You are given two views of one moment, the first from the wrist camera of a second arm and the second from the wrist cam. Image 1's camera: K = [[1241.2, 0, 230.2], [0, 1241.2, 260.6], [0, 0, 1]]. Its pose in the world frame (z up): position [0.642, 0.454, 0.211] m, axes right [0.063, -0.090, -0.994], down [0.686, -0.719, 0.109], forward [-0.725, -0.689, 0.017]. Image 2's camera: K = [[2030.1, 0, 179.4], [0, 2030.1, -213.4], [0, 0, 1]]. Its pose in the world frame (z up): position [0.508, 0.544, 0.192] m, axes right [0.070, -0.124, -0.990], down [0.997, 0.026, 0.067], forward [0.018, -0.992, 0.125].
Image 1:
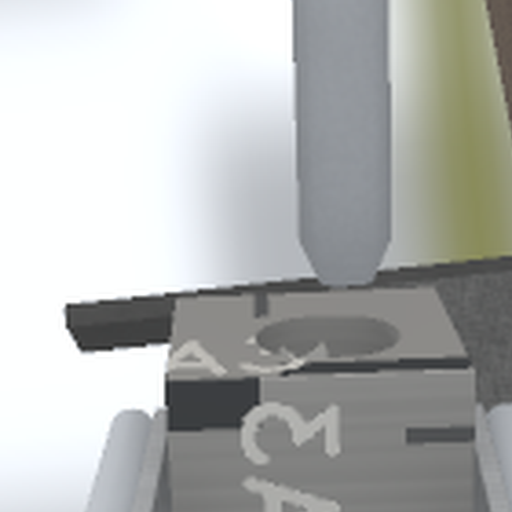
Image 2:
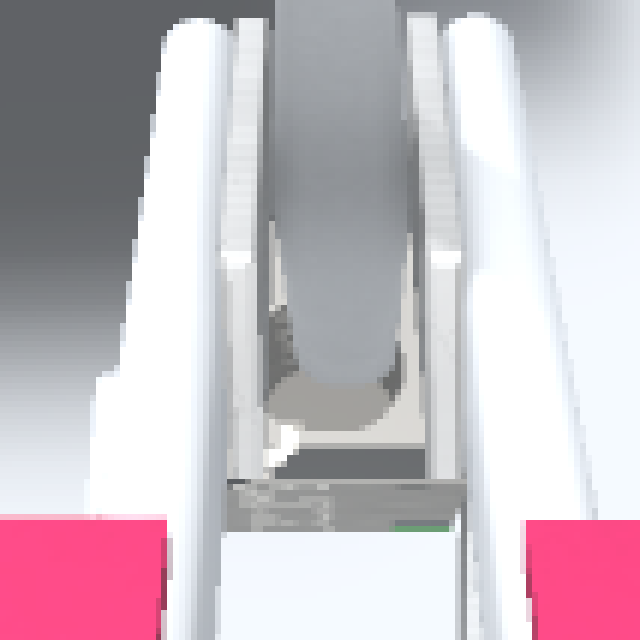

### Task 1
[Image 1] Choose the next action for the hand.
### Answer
It's lined up and straight, so slide it straight in.
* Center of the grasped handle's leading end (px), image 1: (346, 279)
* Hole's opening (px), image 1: (328, 336)
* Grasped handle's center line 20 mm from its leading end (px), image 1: (341, 64)
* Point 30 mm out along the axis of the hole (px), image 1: (320, 14)
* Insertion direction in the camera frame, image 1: [0.05, 0.96, 0.29]
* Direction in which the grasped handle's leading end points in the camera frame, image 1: [0.05, 0.96, 0.29]
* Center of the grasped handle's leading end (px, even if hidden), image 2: (345, 355)
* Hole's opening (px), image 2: (325, 364)
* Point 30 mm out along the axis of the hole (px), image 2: (319, 294)
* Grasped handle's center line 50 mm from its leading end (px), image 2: (341, 215)
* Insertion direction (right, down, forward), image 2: [0.08, 0.43, 0.90]
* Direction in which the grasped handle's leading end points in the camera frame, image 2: [0.08, 0.43, 0.90]
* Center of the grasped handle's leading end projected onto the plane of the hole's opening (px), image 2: (346, 366)
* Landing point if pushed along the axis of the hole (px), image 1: (347, 335)
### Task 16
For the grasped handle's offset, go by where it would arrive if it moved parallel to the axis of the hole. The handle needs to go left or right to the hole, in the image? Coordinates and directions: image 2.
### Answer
Left
